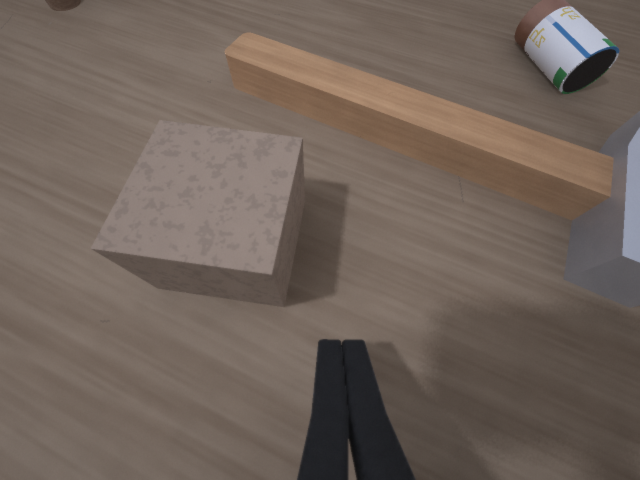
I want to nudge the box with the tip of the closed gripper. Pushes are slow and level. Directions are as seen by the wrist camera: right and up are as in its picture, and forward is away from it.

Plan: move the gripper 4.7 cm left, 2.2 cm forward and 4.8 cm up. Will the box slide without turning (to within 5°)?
No.
